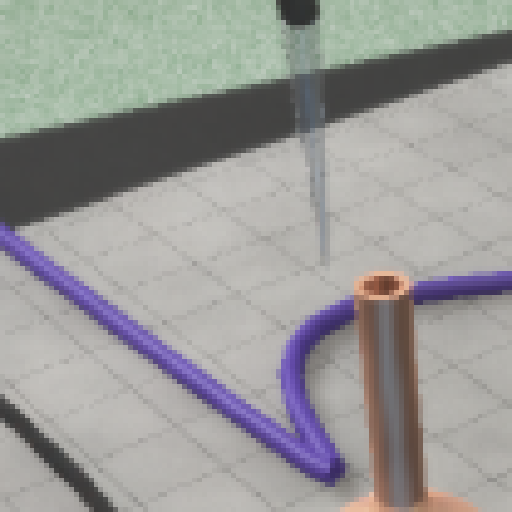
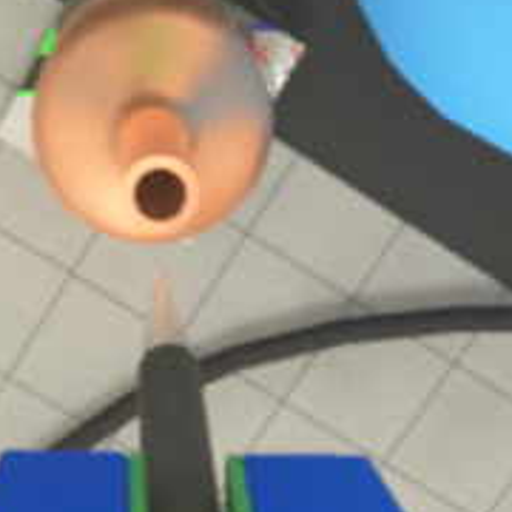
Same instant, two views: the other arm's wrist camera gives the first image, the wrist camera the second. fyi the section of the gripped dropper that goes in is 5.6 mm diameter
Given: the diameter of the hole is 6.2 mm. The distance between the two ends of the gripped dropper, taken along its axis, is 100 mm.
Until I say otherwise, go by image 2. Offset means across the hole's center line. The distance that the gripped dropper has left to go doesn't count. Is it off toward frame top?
No
